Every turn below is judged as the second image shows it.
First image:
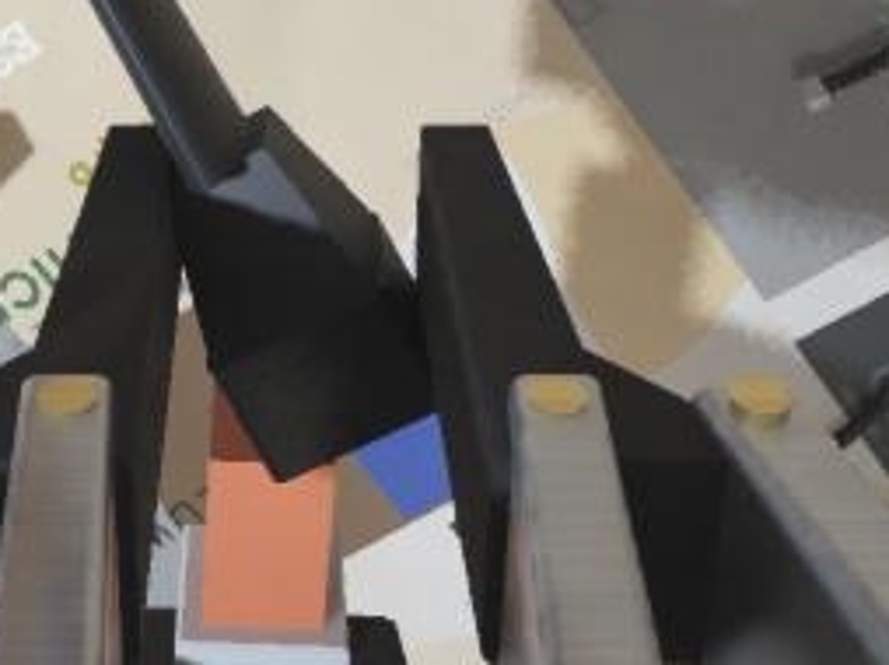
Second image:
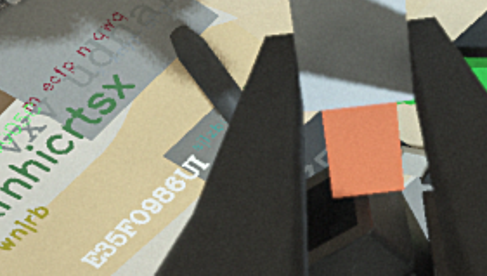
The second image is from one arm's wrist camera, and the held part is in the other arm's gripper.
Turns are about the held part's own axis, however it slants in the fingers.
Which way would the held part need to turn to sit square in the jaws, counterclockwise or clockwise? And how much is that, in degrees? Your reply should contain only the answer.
Clockwise, 2°
